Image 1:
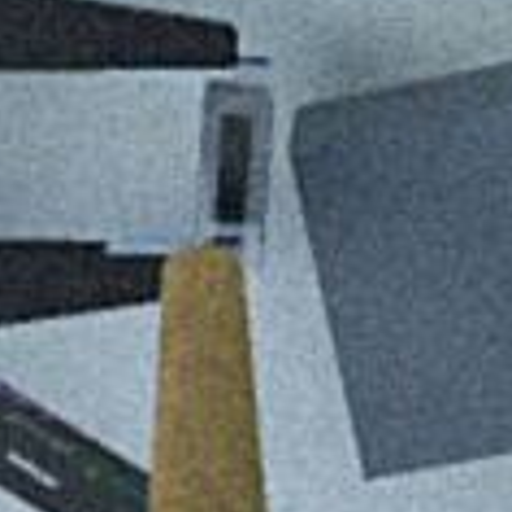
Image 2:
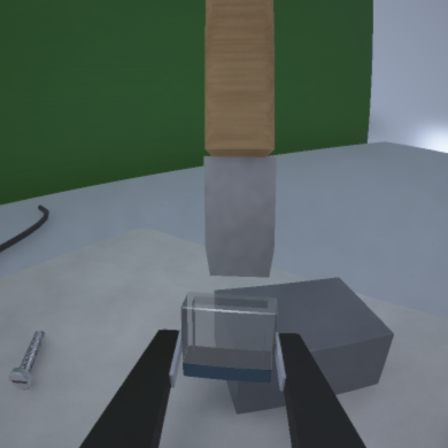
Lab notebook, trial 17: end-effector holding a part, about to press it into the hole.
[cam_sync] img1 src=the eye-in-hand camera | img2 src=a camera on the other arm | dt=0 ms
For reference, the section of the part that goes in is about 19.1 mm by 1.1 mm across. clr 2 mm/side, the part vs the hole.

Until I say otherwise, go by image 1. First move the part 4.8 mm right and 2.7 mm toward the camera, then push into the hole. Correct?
Yes. It's already straight, so go ahead.
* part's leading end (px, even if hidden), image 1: [199, 224]
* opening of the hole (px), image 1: [232, 185]
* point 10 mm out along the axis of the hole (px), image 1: [232, 206]
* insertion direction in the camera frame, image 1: [0.03, -0.28, 0.96]
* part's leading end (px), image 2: [239, 276]
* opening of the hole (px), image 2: [230, 302]
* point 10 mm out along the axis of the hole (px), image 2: [231, 272]
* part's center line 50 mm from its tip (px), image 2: [240, 95]
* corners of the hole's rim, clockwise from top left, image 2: [194, 295], [267, 300], [267, 308], [191, 303]
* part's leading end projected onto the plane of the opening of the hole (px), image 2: [238, 310]
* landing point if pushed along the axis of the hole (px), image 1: [201, 200]
